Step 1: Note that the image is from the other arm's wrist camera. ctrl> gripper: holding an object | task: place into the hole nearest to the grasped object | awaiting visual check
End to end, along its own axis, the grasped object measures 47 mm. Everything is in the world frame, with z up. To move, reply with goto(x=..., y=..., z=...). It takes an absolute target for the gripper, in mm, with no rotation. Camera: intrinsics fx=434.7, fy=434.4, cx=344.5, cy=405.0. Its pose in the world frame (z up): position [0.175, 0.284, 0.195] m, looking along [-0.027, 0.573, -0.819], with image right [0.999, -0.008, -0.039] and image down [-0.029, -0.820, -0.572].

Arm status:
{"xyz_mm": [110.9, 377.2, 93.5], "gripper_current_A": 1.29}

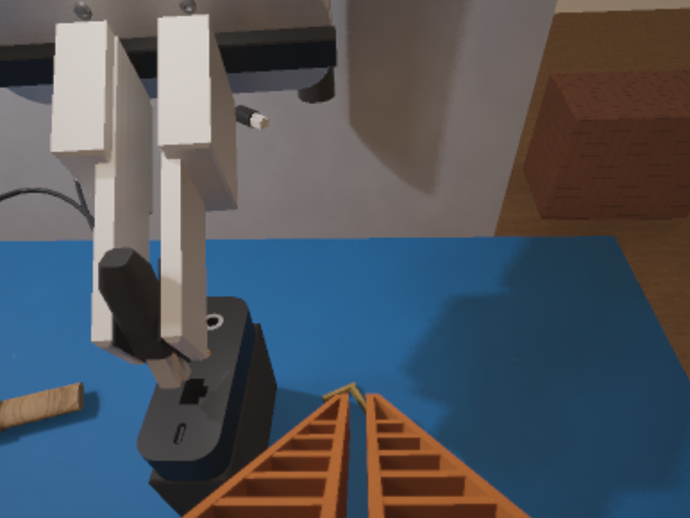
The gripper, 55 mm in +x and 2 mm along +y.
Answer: goto(x=165.9, y=379.2, z=93.5)
